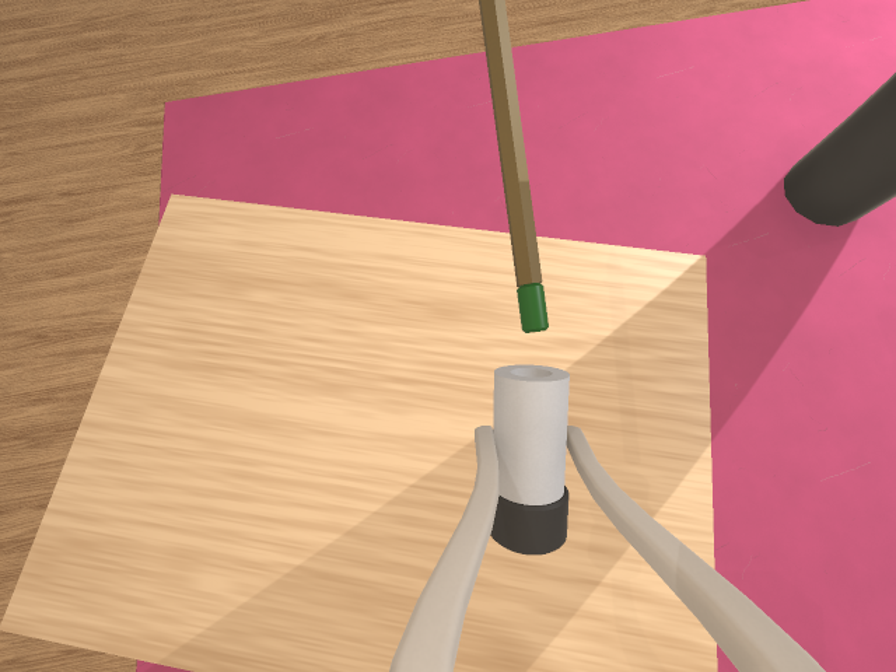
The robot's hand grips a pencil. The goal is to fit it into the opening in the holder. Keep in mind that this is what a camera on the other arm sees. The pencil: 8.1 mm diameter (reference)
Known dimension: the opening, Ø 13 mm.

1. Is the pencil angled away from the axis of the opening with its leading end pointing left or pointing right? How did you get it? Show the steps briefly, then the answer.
Leading end at (535, 331)
50 mm back along its center line: (514, 168)
If it were straight, that would be at (541, 158)
The difference has a component of 27.9 px left
At about 3.46 px/mm, that's 27.9 / 3.46 = 8.1 mm
Its rear end leans asin(8.1 / 50) = 9° that way, so its leading end points right
=> right

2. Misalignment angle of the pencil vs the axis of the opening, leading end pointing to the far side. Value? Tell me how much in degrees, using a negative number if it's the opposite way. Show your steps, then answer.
If it were straight, the pencil would be seen about 83° from end-on
It's seen about 89° from end-on
Its rear end leans 89 - 83 = 6° to the far side, so its leading end points to the near side
=> -6

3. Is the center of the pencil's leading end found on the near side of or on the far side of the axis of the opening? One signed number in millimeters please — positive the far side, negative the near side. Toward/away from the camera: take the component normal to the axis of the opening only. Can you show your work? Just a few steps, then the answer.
Leading end at (535, 331), opening at (531, 372)
Gap along the axis ≈ 13.2 mm
Pushed straight in, it lands at (534, 374)
Its miss has a component of 1.7 px to the near side
Scale that way ≈ 0.72 px/mm
Offset = 1.7 / 0.72 = 2.4 mm
=> -2.4

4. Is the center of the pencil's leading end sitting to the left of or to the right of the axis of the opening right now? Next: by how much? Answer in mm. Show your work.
Leading end at (535, 331), opening at (531, 372)
Gap along the axis ≈ 13.2 mm
Pushed straight in, it lands at (534, 374)
Its miss has a component of 3.3 px right
Scale that way ≈ 3.27 px/mm
Offset = 3.3 / 3.27 = 1.0 mm
=> 1.0 mm right

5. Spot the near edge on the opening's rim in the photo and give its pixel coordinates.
(530, 377)
